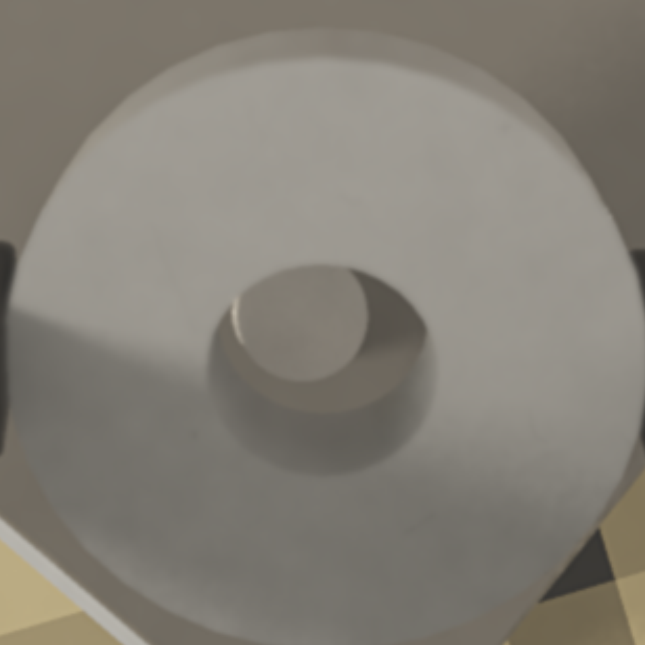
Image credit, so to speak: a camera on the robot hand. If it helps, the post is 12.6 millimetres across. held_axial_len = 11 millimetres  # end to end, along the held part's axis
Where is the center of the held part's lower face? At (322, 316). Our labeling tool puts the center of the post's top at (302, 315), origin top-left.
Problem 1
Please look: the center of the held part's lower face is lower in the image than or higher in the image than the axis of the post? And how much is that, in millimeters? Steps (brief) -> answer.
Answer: Leading end at (322, 316), post at (302, 315)
Gap along the axis ≈ 15.5 mm
Pushed straight on, it lands at (309, 313)
Its miss has a component of 1.8 px toward the top of the picture
Scale that way ≈ 10.48 px/mm
Offset = 1.8 / 10.48 = 0.2 mm
So: 0.2 mm higher
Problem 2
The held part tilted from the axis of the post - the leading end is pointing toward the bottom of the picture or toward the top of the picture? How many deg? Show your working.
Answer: Leading end at (322, 316)
10 mm back along its center line: (321, 364)
If it were straight, that would be at (331, 319)
The difference has a component of 45.7 px toward the bottom of the picture
At about 12.66 px/mm, that's 45.7 / 12.66 = 3.6 mm
Its tail end leans asin(3.6 / 10) = 21° that way, so its leading end points toward the top of the picture
So: 21 deg up
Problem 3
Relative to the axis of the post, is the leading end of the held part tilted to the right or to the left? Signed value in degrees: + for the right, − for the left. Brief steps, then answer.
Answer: Leading end at (322, 316)
10 mm back along its center line: (321, 364)
If it were straight, that would be at (331, 319)
The difference has a component of 9.6 px to the left
At about 12.59 px/mm, that's 9.6 / 12.59 = 0.8 mm
Its tail end leans asin(0.8 / 10) = 5° that way, so its leading end points to the right
So: +5
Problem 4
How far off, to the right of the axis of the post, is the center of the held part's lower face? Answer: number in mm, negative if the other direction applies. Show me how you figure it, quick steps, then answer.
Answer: Leading end at (322, 316), post at (302, 315)
Gap along the axis ≈ 15.5 mm
Pushed straight on, it lands at (309, 313)
Its miss has a component of 7.9 px to the right
Scale that way ≈ 10.43 px/mm
Offset = 7.9 / 10.43 = 0.8 mm
So: +0.8
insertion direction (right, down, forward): [-0.01, 0.07, 1.00]
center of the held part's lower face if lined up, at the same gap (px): (313, 318)
